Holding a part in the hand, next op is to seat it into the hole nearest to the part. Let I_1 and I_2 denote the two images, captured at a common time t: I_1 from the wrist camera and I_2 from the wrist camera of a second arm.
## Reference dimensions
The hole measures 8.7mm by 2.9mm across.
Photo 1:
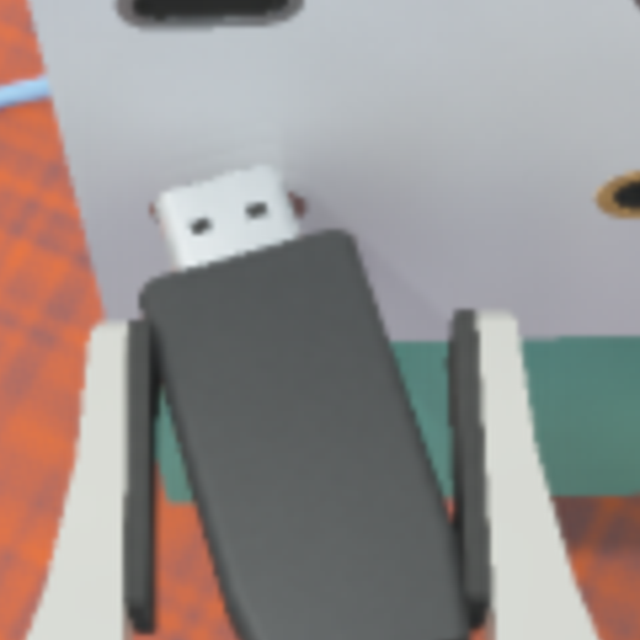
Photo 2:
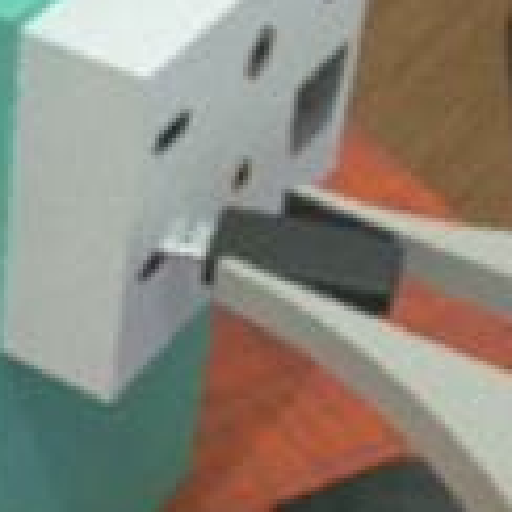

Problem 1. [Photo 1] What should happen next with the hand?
Swing the part's back end 15 degrees left and 4 degrees farther from the camera, pivoting on its leading end. Shift the part 0.7 mm right and 5.7 mm farther from the camera. Then guide it straight in.
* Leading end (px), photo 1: (216, 186)
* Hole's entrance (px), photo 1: (228, 208)
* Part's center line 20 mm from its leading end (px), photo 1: (302, 458)
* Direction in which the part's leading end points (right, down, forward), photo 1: [-0.23, -0.88, 0.42]
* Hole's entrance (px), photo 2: (156, 259)
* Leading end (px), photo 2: (166, 235)
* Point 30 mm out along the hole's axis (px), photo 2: (336, 338)
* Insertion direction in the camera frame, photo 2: [-0.81, -0.35, 0.47]
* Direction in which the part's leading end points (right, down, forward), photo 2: [-0.93, -0.18, 0.31]
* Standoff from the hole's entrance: 1.5 mm
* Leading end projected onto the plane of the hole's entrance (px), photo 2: (158, 231)
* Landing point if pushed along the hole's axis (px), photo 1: (216, 165)

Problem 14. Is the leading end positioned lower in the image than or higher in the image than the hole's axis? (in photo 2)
Higher

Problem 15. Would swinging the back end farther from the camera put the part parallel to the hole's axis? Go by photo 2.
No

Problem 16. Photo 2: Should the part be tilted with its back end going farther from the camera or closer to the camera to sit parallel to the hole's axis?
Closer
